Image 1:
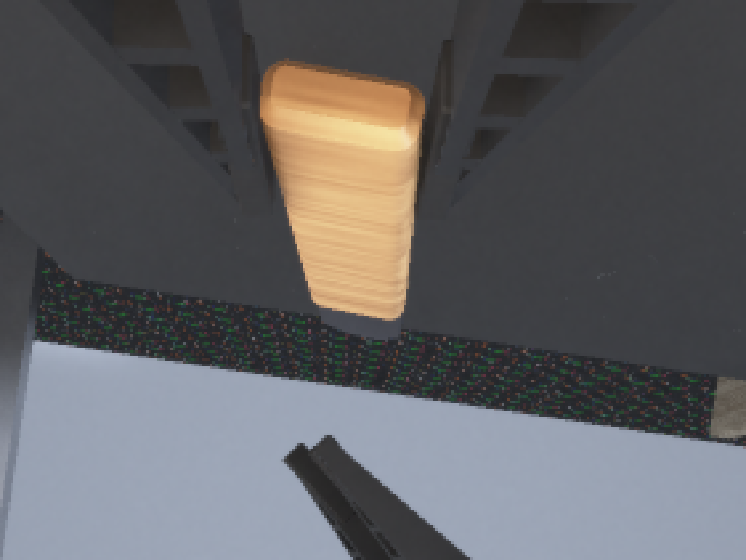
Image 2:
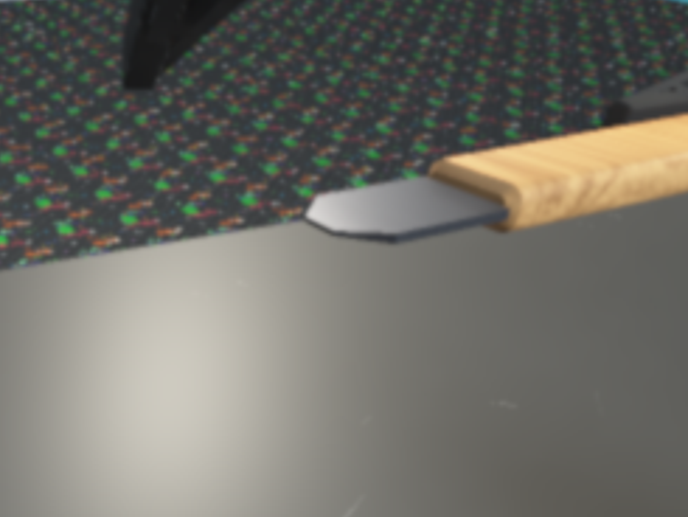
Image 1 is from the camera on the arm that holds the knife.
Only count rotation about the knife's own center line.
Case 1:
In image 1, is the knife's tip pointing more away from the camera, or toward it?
away
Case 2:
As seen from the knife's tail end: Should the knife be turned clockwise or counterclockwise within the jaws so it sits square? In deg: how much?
counterclockwise, 11°
